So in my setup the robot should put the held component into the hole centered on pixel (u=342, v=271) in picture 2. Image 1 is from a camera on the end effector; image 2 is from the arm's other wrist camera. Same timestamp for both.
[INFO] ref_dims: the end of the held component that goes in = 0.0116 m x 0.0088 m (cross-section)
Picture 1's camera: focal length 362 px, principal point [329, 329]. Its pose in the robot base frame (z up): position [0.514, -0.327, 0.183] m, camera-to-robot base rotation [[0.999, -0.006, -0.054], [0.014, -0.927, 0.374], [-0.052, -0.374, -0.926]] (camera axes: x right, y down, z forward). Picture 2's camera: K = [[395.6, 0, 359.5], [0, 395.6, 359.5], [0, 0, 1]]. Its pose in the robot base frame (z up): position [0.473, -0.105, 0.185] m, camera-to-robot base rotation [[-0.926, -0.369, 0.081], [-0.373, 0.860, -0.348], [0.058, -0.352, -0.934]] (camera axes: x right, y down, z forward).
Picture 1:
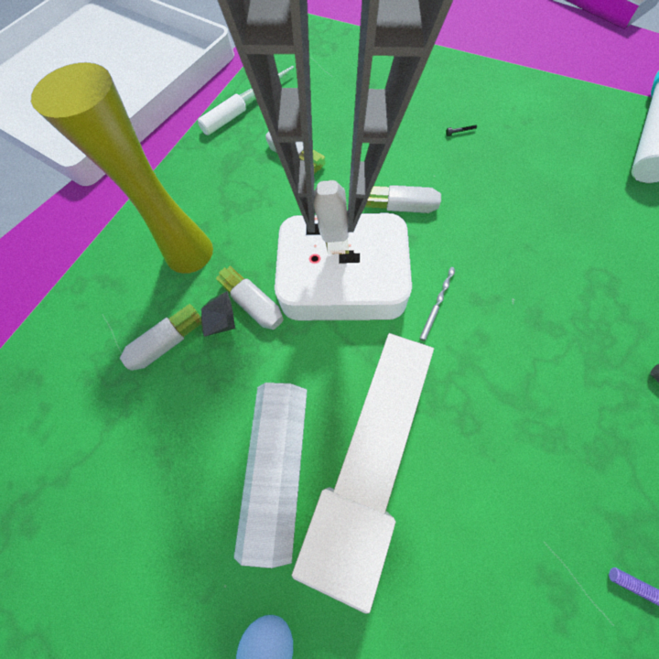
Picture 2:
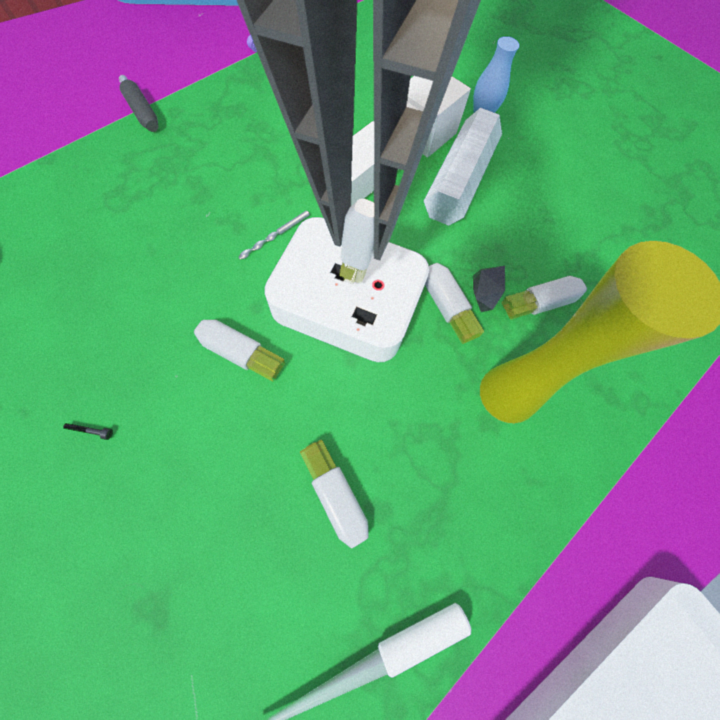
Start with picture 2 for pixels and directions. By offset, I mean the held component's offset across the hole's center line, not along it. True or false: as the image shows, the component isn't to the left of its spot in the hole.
True

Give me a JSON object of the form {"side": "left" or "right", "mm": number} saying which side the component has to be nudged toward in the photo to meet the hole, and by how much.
{"side": "left", "mm": 5.2}

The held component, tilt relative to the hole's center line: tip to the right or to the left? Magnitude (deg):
4° left

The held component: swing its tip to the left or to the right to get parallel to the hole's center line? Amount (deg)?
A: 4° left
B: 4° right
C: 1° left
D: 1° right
B

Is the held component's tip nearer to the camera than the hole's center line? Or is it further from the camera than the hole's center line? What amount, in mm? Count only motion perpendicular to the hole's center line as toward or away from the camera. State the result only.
4.9 mm nearer

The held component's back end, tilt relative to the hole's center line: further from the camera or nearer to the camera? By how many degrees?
0°

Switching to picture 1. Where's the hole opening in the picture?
[349, 258]

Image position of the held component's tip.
[338, 249]

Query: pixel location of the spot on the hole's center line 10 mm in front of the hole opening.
[349, 247]

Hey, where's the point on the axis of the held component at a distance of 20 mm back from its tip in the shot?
[334, 227]

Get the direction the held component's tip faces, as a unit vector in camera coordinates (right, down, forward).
[0.12, 0.35, 0.93]

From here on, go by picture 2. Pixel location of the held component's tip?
[352, 275]

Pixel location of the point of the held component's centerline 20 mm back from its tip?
[357, 251]

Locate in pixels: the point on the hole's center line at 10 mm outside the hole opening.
[343, 260]

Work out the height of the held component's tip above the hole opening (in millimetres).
5.0

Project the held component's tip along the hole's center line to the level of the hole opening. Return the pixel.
[352, 280]

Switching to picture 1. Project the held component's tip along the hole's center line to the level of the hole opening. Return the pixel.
[338, 254]
